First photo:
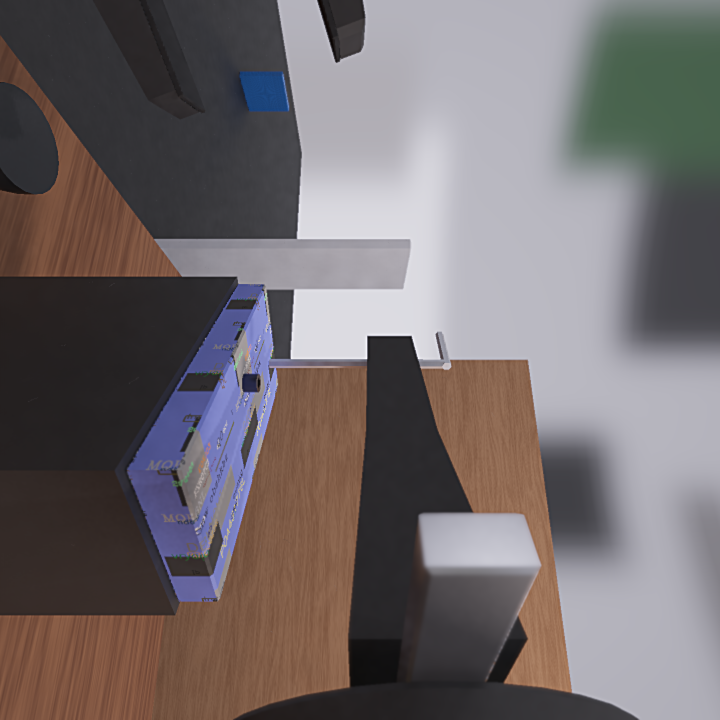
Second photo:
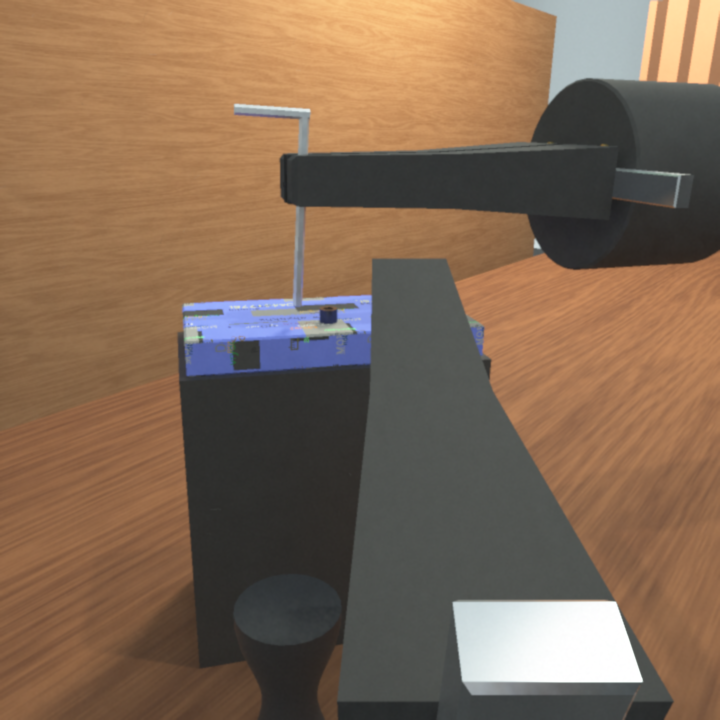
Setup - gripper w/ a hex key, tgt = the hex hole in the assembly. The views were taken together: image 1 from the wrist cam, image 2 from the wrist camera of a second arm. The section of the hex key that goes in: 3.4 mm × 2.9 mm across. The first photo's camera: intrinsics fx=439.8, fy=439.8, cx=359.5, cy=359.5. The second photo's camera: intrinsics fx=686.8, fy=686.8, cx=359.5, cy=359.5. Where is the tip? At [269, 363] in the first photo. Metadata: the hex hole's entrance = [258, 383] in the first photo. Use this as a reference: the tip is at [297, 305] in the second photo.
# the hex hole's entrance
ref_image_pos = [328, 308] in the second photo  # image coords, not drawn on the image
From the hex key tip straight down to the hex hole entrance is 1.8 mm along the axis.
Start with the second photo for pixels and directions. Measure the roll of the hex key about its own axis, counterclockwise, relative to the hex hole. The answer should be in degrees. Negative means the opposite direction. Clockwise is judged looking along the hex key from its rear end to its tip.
-1
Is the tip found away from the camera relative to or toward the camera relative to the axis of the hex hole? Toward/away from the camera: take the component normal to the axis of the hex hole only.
Toward
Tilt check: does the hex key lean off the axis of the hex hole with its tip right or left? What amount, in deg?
Left, 3°
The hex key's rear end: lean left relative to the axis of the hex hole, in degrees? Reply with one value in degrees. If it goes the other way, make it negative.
-3
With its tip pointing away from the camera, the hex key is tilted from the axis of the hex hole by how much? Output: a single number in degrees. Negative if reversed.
1
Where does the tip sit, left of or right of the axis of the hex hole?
Left
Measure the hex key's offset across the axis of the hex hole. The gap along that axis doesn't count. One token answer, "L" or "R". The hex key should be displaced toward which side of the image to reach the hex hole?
R
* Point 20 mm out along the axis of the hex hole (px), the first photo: [315, 383]
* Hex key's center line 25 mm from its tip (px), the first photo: [335, 363]
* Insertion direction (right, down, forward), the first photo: [-1.00, 0.00, 0.00]
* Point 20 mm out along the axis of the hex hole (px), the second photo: [328, 254]
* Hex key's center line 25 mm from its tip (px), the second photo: [299, 236]
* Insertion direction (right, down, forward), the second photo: [-0.02, 0.95, 0.32]
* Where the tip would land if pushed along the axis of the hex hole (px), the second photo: [297, 310]
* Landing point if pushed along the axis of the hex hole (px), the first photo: [264, 363]
